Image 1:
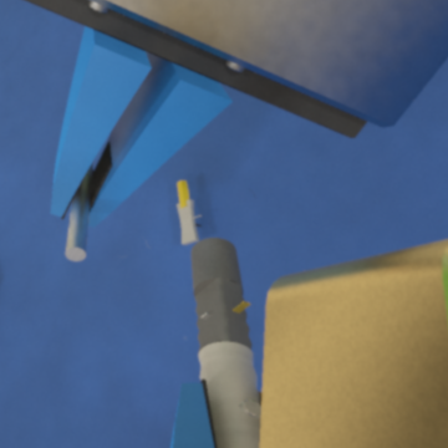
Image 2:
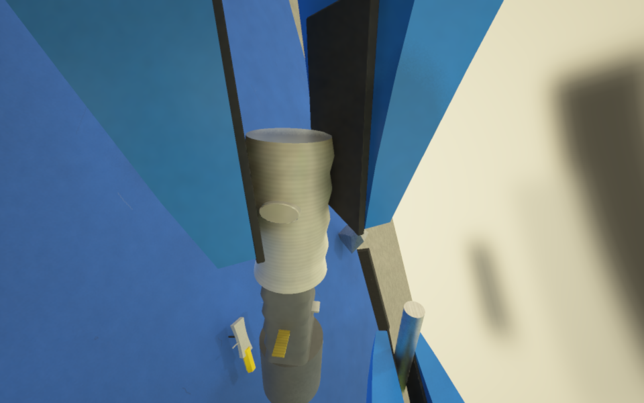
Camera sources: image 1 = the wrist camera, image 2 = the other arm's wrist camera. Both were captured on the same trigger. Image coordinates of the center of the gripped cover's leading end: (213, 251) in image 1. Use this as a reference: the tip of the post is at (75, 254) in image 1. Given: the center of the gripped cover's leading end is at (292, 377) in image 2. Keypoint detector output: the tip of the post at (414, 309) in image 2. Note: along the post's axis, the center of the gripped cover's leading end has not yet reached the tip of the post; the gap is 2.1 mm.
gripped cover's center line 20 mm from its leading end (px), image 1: (222, 329)
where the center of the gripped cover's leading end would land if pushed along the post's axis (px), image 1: (212, 245)
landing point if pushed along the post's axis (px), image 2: (292, 383)
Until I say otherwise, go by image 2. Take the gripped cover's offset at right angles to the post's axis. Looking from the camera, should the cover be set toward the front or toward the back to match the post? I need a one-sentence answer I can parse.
It should be set toward the back.
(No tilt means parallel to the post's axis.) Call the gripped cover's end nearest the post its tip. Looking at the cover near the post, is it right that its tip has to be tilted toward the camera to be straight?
No
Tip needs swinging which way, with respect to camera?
Away from the camera.
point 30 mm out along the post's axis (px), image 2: (439, 202)
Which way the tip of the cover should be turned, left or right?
It should be turned to the right.
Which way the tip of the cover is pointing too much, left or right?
It points too much to the left.
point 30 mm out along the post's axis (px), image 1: (62, 373)
